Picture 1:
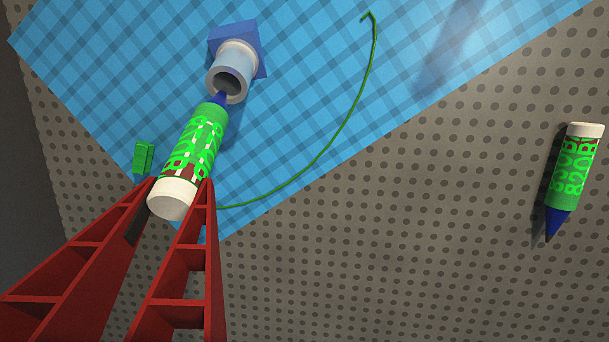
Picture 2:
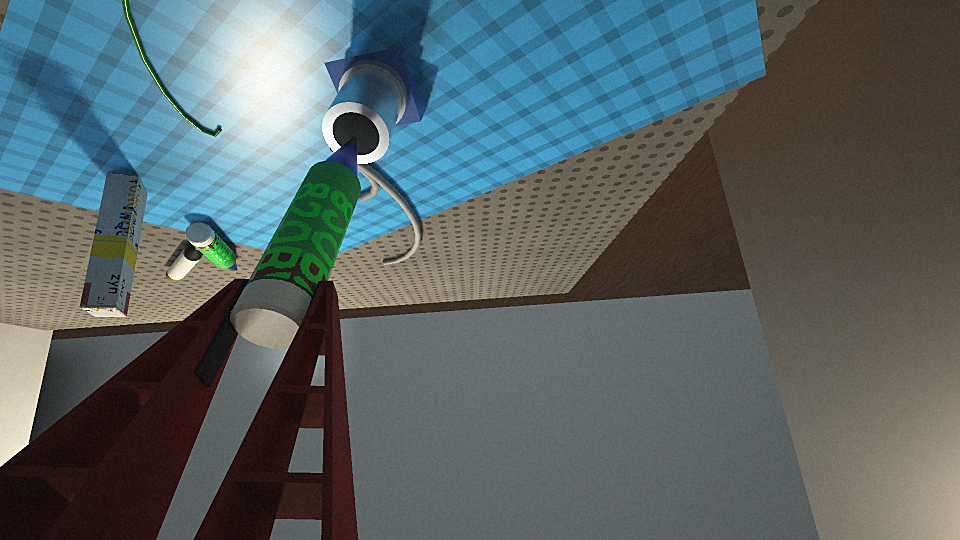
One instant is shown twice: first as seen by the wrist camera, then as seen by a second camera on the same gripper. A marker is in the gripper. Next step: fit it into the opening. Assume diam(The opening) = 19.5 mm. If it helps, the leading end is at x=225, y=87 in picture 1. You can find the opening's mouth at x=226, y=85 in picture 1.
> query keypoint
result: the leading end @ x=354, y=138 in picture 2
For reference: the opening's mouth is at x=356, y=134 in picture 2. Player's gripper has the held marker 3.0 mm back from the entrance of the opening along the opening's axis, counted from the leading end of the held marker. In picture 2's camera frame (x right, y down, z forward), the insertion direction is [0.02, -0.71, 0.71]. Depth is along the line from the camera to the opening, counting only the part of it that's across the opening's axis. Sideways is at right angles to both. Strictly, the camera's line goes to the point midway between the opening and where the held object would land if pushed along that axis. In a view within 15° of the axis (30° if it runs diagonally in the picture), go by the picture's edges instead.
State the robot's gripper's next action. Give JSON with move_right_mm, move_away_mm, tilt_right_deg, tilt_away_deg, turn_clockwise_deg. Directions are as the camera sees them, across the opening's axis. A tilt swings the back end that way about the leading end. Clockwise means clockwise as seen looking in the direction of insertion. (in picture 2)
{"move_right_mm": -0.2, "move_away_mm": -0.1, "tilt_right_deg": 0, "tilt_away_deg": 0, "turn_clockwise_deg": 0}
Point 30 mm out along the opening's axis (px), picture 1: x=215, y=110
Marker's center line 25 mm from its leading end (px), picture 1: x=215, y=108
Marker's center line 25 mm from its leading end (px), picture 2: x=340, y=171
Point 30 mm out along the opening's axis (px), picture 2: x=338, y=173
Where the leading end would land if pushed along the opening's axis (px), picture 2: x=356, y=134
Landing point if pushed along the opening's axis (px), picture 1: x=226, y=85
